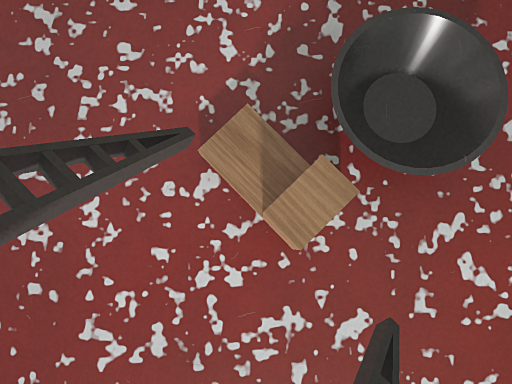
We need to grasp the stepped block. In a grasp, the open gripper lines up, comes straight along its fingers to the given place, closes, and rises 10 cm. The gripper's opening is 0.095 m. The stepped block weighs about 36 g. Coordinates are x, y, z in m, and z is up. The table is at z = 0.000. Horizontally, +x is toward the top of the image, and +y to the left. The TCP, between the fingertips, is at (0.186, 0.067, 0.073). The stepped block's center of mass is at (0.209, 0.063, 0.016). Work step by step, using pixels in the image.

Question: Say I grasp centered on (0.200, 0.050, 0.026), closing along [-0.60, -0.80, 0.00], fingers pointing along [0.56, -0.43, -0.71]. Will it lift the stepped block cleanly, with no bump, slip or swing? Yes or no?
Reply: Open fingertips: (235, 146) and (392, 262)
Their height above the table: 0.026 m
Way in: clear.
The fingers overlap it by 0.028 m from their tips.
Width at the pads: 0.025 m
Once gripped, the pads press on it head-on.
Weight: about 36 g
Center of mass: (286, 188)
The pads can hold that.
Answer: Yes
